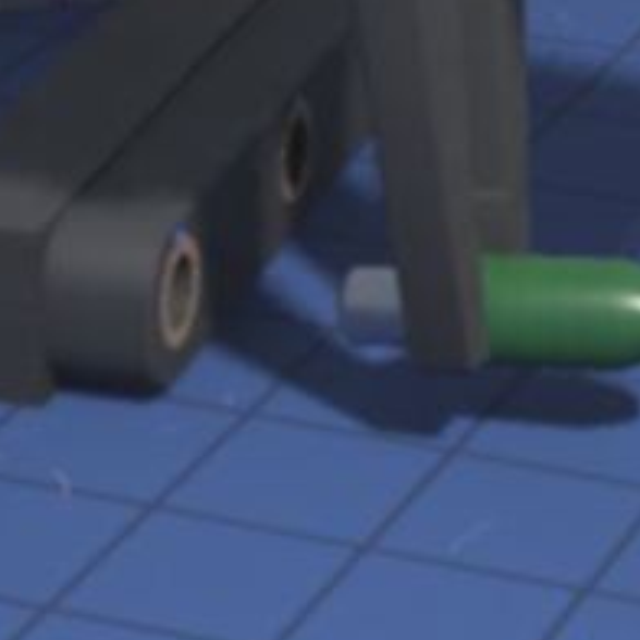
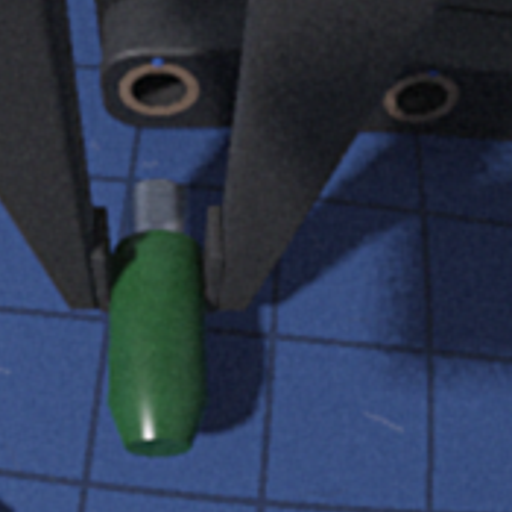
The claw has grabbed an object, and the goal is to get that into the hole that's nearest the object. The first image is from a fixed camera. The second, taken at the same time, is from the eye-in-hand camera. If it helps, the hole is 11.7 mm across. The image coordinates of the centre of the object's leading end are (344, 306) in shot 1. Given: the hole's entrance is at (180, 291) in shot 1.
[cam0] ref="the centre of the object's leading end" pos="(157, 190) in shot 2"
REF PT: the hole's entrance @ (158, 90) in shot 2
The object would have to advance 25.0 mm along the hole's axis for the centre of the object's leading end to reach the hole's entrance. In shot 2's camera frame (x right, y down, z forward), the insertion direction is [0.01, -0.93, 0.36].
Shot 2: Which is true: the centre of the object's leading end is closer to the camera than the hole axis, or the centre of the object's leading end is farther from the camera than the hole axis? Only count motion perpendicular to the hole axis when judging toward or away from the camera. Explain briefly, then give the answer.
Shot 2: tip at (157, 190), hole at (158, 90)
Shot 1: tip at (344, 306), hole at (180, 291)
Let g be the gap along the axis, d the offset away from shot 2's camera, and s the offset to the right in shot 2
s ≈ 0.0 mm
In shot 2 it looks 18.5 mm out along the axis: 0.76 g + 0.65 d = 18.5
In shot 1 it looks -0.8 mm across the axis (down is positive): 0.91 d - 0.41 s = -0.8
Solving: g = 25.1 mm, d = -0.9 mm
Final answer: closer
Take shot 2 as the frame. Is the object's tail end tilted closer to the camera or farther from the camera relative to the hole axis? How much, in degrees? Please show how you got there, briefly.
Tip at (157, 190)
30 mm back along its center line: (157, 339)
If it were straight, that would be at (157, 345)
The difference has a component of 5.4 px closer to the camera
At about 2.09 px/mm, that's 5.4 / 2.09 = 2.6 mm
Its tail end leans asin(2.6 / 30) = 5° that way, so its tip points farther from the camera
Final answer: closer, 5°
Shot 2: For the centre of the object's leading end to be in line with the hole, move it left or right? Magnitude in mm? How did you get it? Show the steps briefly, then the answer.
Tip at (157, 190), hole at (158, 90)
Gap along the axis ≈ 25.0 mm
Pushed straight in, it lands at (158, 87)
Its miss has a component of 0.2 px left
Scale that way ≈ 4.92 px/mm
Offset = 0.2 / 4.92 = 0.0 mm
Final answer: 0.0 mm
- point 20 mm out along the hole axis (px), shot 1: (311, 307)
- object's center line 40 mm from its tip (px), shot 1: (614, 315)
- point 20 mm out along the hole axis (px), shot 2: (158, 170)
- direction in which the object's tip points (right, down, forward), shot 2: [0.00, -0.90, 0.44]
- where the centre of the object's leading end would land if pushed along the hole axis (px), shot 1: (179, 286)
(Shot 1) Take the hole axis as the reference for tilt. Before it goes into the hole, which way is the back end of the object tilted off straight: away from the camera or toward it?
The back end is tilted 2° toward the camera.
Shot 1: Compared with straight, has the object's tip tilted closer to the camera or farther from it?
Farther from the camera.
